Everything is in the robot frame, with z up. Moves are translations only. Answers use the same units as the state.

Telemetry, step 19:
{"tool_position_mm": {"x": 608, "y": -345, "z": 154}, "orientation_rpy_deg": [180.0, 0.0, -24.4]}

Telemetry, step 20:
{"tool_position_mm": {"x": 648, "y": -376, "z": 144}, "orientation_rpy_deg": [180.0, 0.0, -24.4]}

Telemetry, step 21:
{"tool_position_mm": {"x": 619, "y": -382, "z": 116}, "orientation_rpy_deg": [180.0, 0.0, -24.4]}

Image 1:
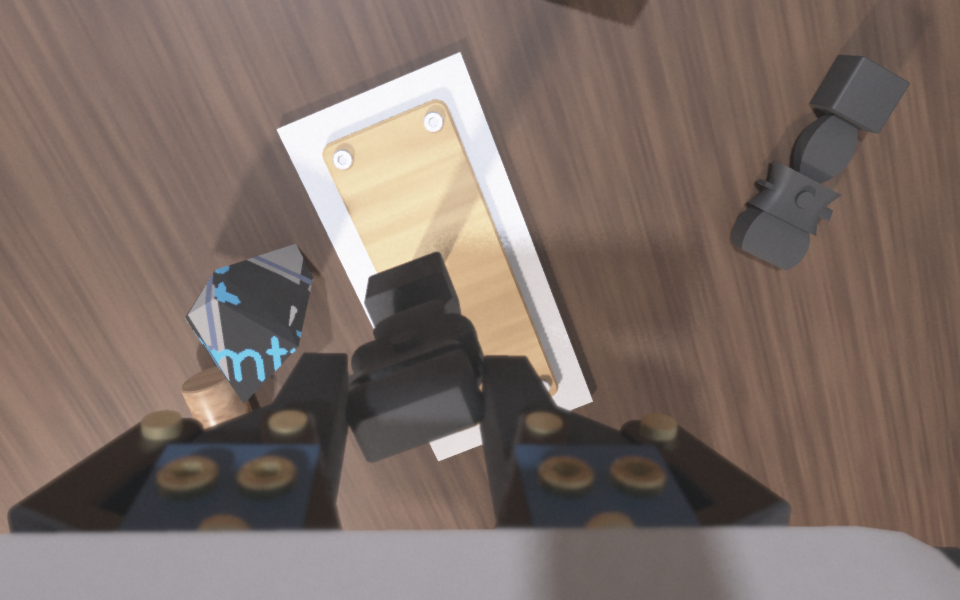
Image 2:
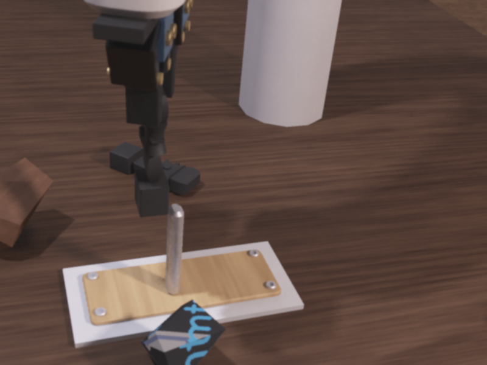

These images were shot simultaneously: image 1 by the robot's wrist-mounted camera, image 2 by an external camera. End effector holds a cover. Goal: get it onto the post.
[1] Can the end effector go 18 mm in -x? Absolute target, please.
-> {"x": 601, "y": -382, "z": 116}
